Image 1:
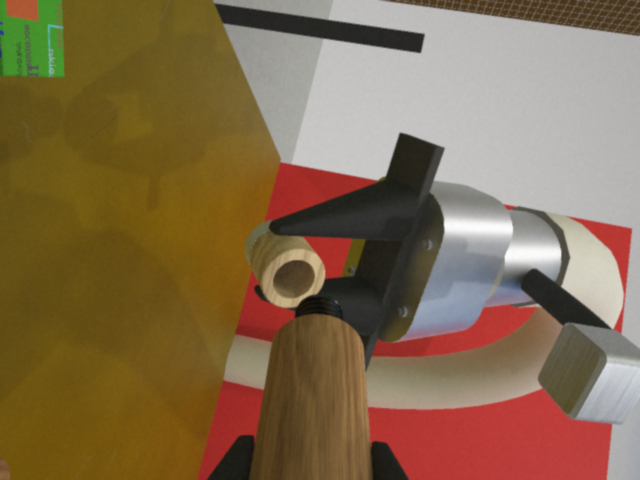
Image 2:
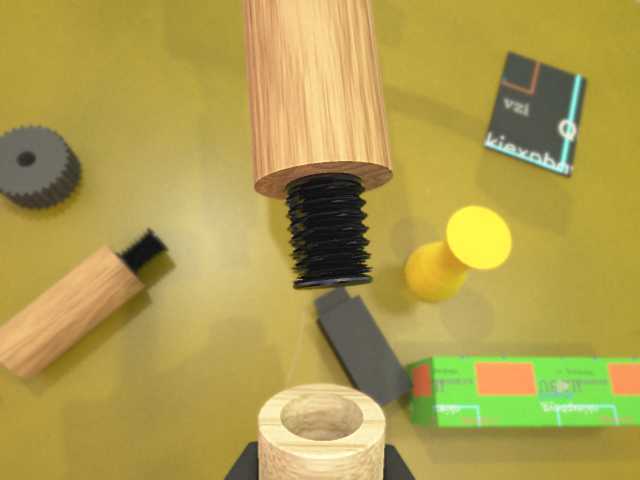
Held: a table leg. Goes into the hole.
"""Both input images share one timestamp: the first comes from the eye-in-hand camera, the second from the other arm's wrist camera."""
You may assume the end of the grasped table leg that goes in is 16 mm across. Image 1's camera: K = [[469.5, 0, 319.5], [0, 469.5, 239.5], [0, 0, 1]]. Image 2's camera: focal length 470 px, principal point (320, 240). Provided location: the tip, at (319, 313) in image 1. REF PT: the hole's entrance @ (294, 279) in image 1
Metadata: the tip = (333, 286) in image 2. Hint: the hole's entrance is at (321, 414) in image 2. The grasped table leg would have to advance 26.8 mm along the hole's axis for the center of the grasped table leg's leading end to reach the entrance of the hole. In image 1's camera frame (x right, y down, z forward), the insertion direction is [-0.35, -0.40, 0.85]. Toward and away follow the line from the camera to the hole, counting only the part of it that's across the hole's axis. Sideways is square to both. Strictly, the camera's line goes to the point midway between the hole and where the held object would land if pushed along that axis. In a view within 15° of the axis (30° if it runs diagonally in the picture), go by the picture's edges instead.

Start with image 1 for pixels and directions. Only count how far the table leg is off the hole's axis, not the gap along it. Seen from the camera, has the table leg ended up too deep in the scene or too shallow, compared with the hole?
Too shallow
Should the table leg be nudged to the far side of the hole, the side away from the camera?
Yes
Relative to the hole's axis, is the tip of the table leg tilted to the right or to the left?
Right
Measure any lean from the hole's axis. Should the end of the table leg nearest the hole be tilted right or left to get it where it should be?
left
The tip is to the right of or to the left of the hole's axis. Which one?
Right
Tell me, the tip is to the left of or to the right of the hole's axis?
Right
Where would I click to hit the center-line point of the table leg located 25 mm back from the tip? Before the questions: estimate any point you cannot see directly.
(316, 364)
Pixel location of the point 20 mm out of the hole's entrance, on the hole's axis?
(311, 307)
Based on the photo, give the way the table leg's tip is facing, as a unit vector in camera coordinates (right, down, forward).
[0.03, -0.43, 0.90]
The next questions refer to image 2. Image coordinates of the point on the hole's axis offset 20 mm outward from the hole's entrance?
(323, 320)
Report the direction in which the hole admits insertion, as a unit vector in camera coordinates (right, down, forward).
[-0.01, 0.98, 0.21]
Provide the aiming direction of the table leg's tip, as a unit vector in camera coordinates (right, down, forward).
[0.09, 0.98, -0.15]
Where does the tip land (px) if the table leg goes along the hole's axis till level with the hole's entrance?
(330, 414)
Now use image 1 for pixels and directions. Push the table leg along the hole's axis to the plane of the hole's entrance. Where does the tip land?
(294, 275)
